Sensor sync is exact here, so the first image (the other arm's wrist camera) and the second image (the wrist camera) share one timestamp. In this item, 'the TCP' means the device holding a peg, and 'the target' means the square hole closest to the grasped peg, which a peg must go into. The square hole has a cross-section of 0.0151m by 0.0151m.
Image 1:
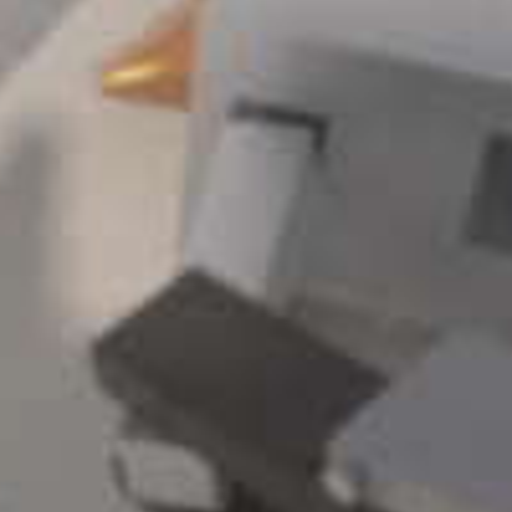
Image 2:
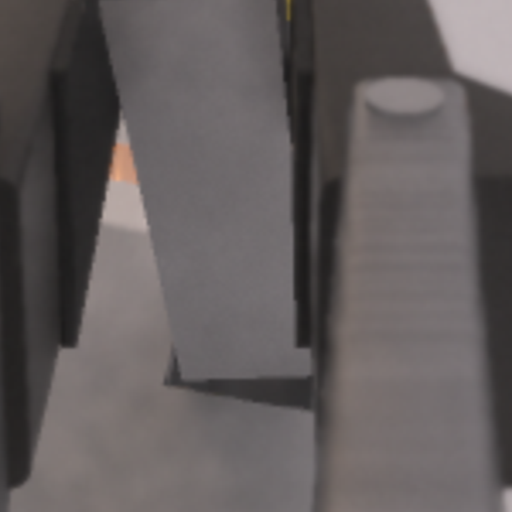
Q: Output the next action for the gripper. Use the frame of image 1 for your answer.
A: Twist the peg 12° clockwise, as seen from its tail end. Then guide it straight in.
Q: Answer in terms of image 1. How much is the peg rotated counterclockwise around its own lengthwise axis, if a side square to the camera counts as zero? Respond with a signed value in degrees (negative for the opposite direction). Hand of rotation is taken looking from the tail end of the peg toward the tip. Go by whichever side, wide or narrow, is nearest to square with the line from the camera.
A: +19
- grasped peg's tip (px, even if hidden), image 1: (274, 153)
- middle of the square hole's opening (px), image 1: (276, 142)
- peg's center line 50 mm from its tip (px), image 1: (194, 399)
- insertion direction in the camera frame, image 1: [0.29, -0.68, 0.67]
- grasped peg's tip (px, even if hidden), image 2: (248, 318)
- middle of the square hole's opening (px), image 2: (254, 327)
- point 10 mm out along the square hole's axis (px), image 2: (249, 280)
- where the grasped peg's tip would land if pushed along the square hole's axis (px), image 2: (249, 328)
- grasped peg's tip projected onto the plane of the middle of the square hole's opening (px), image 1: (277, 144)
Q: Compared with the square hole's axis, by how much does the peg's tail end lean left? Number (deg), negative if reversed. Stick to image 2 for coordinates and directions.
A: +1
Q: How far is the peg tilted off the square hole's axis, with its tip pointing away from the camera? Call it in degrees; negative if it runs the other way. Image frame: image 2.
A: 0
